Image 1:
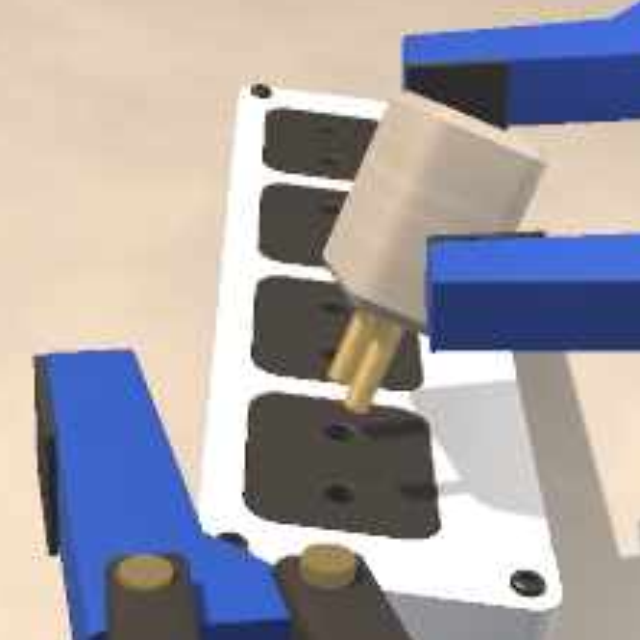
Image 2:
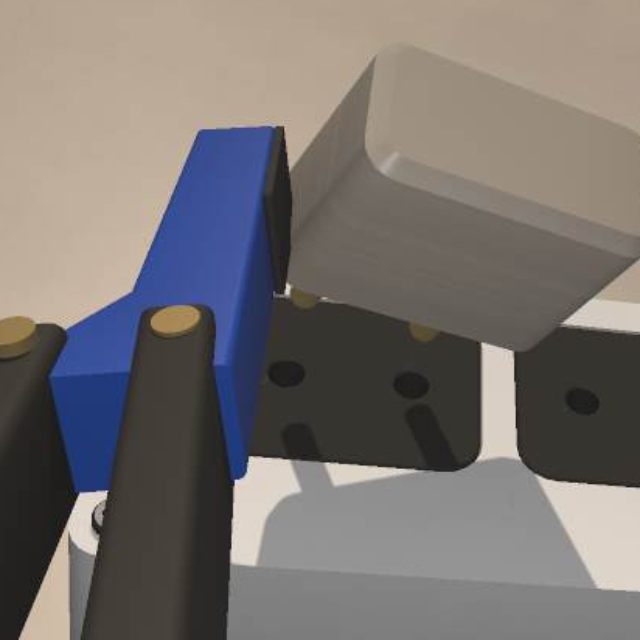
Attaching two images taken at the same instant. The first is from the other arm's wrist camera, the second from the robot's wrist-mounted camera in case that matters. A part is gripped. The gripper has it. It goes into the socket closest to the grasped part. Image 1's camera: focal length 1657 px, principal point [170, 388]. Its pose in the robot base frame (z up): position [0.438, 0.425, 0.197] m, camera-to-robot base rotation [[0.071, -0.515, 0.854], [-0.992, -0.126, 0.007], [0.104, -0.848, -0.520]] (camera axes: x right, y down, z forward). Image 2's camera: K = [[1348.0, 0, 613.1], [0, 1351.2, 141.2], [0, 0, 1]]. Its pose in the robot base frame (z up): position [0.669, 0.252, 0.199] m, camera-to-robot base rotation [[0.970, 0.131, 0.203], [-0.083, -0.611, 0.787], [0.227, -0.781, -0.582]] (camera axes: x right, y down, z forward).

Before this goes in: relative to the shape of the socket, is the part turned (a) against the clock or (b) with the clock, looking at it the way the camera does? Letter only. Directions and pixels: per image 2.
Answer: a
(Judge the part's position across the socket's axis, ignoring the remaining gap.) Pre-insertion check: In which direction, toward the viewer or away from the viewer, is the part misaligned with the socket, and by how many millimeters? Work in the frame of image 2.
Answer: Away from the viewer, 1.2 mm
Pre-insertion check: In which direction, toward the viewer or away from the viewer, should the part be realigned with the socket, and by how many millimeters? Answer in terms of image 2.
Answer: Toward the viewer, 1.2 mm
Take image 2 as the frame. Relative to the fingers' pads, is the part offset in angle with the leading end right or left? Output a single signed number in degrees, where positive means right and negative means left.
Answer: -28
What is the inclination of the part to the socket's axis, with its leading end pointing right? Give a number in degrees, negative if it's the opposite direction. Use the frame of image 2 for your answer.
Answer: -19
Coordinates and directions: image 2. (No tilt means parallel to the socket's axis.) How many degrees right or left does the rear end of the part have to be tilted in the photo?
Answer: 19° left.
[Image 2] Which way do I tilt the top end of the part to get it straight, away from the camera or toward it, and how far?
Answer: Away from the camera, 15 degrees
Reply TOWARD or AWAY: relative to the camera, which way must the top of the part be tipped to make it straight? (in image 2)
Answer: AWAY
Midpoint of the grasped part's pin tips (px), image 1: [345, 395]
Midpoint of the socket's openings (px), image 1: [340, 461]
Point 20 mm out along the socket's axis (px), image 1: [359, 360]
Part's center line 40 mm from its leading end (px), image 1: [444, 173]
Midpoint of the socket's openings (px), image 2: [349, 377]
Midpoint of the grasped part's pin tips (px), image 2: [363, 313]
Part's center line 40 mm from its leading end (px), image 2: [488, 181]
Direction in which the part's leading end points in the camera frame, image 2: [-0.53, 0.51, 0.68]
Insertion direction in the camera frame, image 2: [-0.23, 0.78, 0.58]
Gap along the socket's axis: 12.8 mm
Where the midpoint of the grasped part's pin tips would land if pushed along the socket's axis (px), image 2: [353, 372]
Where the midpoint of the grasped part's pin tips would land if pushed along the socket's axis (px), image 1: [333, 458]
